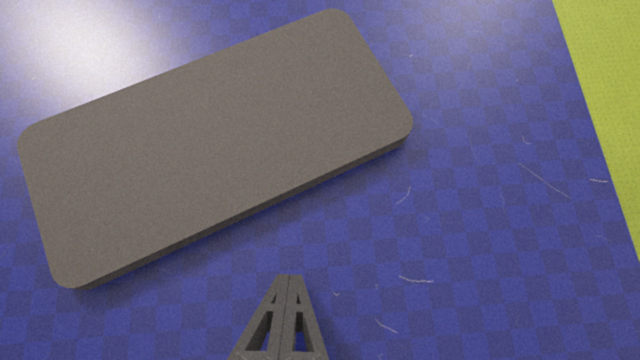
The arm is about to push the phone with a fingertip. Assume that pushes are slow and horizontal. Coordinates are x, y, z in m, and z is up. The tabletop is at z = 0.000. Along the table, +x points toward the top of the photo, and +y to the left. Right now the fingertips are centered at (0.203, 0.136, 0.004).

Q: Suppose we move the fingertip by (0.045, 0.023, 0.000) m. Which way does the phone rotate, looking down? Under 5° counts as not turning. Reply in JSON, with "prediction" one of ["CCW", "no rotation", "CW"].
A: {"prediction": "no rotation"}
